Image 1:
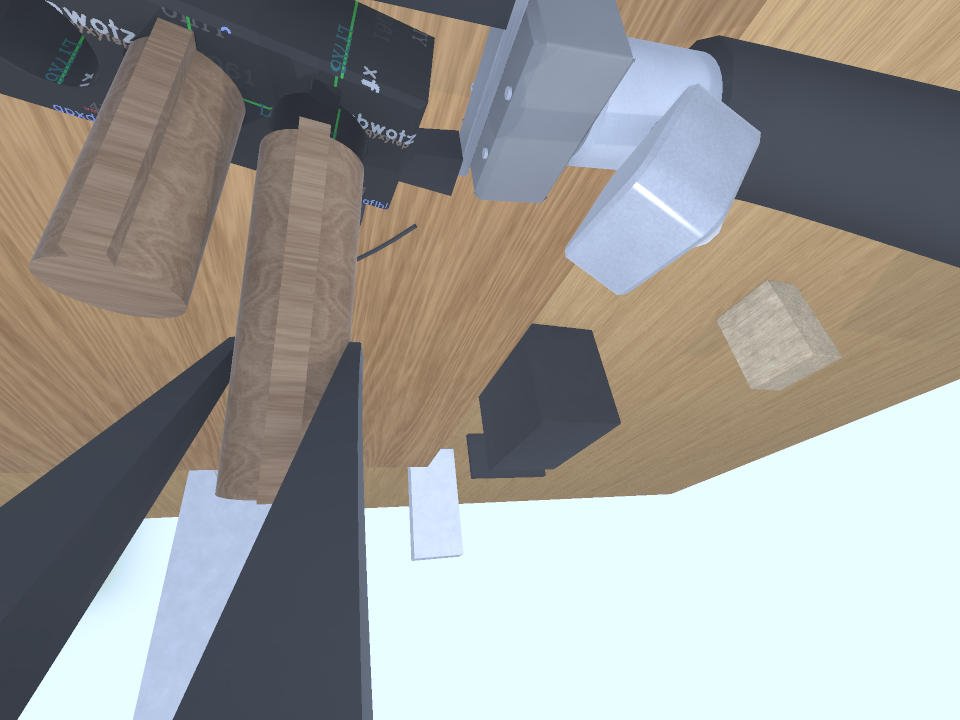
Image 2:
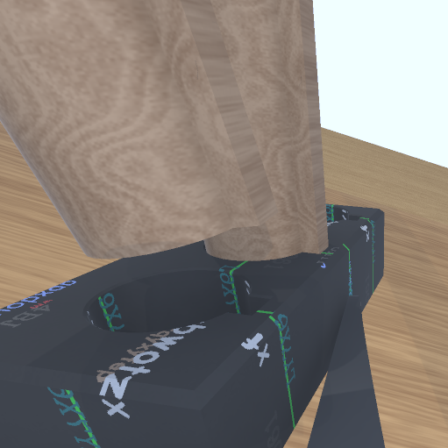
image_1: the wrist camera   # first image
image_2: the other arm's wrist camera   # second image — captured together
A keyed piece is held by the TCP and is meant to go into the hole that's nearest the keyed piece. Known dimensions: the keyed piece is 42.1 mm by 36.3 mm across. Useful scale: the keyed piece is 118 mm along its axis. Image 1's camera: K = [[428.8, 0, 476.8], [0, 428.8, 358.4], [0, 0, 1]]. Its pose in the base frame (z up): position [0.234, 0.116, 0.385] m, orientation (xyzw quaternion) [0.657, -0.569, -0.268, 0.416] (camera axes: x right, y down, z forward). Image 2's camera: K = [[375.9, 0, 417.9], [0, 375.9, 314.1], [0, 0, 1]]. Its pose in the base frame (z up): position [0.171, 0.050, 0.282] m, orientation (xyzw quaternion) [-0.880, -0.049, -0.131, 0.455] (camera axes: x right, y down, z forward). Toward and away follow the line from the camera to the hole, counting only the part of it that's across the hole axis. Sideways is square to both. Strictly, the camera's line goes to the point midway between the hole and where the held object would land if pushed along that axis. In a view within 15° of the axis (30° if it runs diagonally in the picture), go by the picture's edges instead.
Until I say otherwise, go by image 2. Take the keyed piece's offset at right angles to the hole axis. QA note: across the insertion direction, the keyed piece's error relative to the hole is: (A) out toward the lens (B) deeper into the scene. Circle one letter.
A
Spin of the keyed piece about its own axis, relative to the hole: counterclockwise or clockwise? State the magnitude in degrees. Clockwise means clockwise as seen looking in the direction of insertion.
Counterclockwise, 1.8°
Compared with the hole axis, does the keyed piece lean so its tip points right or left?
Right
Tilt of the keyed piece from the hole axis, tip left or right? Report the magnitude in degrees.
Right, 10.0°
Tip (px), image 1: (313, 163)
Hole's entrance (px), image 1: (319, 136)
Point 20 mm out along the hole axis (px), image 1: (311, 175)
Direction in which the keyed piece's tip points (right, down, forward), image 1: [0.03, -0.99, 0.17]
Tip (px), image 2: (176, 226)
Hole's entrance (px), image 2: (174, 294)
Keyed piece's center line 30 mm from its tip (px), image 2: (105, 78)
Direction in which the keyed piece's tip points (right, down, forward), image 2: [0.12, 0.84, 0.53]
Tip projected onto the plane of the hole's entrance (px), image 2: (194, 297)
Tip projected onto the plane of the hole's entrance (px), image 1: (322, 124)
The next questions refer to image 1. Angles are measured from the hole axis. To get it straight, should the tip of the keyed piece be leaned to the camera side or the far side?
Lean it 9.0° to the far side.
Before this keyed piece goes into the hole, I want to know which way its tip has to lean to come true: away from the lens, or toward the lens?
Away from the lens
